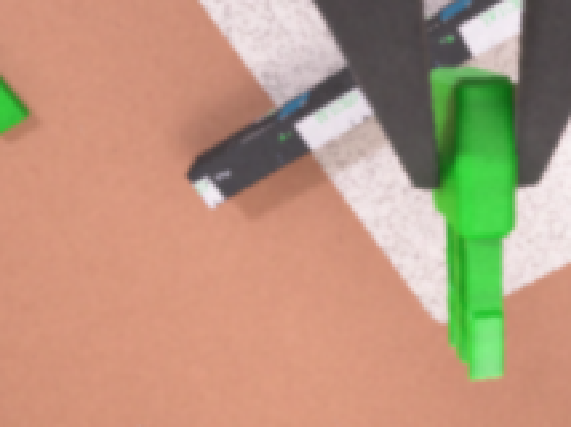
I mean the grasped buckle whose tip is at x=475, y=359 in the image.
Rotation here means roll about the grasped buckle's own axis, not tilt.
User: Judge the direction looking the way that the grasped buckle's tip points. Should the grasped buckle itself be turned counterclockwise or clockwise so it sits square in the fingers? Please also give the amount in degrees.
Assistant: Clockwise, 13.2°
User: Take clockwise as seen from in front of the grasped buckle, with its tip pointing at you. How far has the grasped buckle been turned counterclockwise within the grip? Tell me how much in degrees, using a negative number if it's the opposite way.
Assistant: -13.2
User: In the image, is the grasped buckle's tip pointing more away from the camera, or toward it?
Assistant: Away
